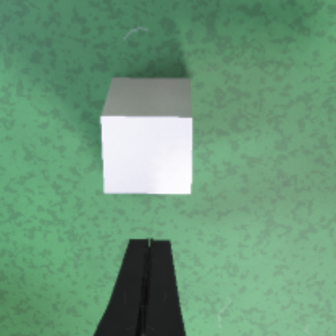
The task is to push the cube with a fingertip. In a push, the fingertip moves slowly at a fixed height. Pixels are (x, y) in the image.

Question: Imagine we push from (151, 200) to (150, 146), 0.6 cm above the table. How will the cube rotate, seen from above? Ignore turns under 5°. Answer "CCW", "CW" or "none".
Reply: none
